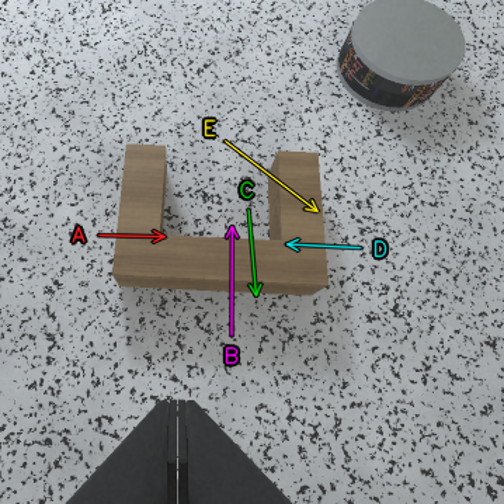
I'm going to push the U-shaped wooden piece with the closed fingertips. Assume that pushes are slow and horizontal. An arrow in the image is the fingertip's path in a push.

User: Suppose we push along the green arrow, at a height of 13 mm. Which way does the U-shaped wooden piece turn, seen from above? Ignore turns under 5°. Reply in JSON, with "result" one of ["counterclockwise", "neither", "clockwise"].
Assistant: {"result": "clockwise"}
